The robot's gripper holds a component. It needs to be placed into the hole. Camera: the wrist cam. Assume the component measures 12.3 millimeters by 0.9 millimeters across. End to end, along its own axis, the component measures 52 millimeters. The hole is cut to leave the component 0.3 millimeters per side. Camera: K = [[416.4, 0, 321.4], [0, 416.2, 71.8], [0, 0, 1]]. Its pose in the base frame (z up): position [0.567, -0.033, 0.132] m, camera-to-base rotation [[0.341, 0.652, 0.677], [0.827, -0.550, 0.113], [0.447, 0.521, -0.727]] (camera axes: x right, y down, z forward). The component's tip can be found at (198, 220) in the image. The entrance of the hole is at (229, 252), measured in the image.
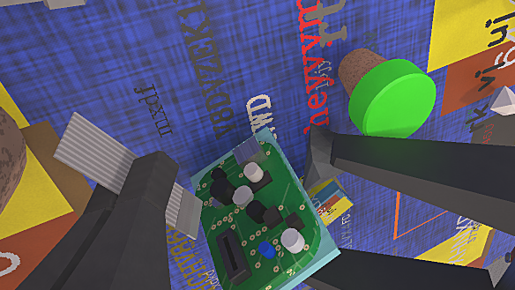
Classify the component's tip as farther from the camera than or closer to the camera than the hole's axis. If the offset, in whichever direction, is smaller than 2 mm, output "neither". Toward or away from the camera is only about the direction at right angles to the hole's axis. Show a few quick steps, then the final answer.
Leading end at (198, 220), hole at (229, 252)
Gap along the axis ≈ 16.3 mm
Pushed straight in, it lands at (224, 239)
Its miss has a component of 11.5 px farther from the camera
Scale that way ≈ 2.35 px/mm
Offset = 11.5 / 2.35 = 4.9 mm
So: farther
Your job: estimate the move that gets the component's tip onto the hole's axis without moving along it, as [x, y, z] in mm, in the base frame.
[0.0, 0.1, 5.4]
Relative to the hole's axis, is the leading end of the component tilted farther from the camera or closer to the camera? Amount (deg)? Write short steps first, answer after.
If it were straight, the component would be seen about 43° from end-on
It's seen about 45° from end-on
Its back end leans 45 - 43 = 2° farther from the camera, so its leading end points closer to the camera
So: closer, 2°
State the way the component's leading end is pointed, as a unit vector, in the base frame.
[1.00, 0.06, 0.01]
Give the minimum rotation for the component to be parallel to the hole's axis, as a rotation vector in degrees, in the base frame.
[0, 0, -3]
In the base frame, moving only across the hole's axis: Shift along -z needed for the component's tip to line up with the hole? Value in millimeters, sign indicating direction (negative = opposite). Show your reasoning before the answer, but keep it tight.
Move down in the image ≈ 2.3 mm, along [0.00, -0.89, 0.45]
Move farther from the camera ≈ -4.9 mm, along [0.00, -0.45, -0.89]
z: 2.3 × 0.45 + -4.9 × -0.89 = 5.4 mm
So: -5.4
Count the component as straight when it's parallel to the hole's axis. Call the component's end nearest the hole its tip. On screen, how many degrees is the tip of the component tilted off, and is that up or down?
3°, up
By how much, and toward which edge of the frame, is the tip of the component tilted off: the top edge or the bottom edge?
3° toward the top edge
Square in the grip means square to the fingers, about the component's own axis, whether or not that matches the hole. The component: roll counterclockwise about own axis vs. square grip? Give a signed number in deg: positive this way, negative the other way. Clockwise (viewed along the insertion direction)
0
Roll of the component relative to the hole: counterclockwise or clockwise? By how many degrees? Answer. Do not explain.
clockwise, 26°
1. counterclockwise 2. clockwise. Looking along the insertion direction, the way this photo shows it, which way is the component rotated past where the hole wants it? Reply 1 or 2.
2
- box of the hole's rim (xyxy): [222, 235, 237, 270]
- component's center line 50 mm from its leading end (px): (71, 137)
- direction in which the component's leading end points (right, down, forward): [0.39, 0.62, 0.68]
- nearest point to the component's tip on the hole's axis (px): (203, 233)
